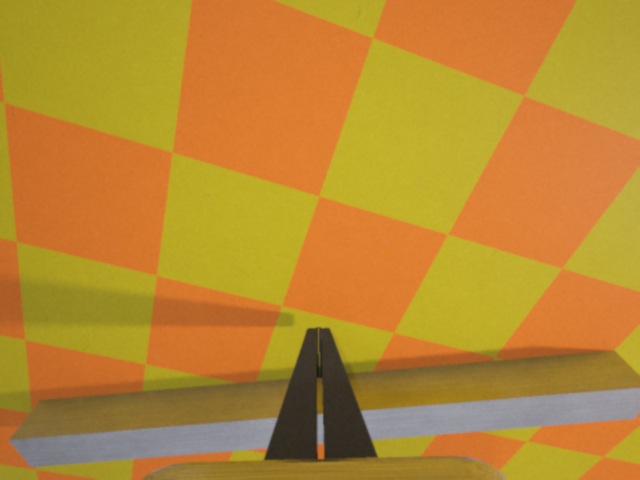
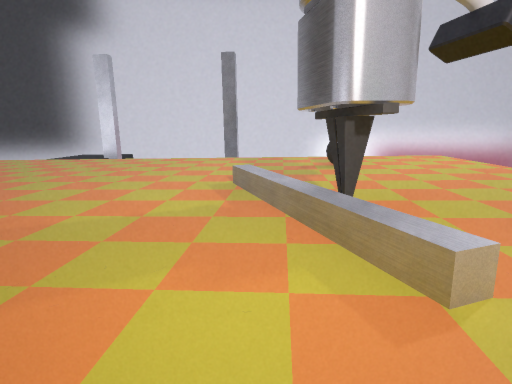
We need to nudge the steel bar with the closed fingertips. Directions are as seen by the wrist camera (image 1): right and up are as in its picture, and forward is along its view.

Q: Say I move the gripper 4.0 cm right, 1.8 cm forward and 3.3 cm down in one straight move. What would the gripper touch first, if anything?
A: The steel bar

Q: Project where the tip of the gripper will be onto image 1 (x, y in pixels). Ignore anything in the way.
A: (408, 396)

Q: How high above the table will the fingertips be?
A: 0.6 cm
